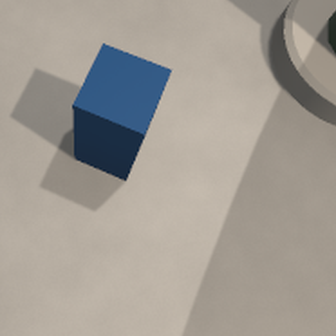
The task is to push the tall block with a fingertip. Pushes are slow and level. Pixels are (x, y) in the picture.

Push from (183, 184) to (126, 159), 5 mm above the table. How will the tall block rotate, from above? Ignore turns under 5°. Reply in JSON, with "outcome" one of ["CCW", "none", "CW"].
{"outcome": "CW"}
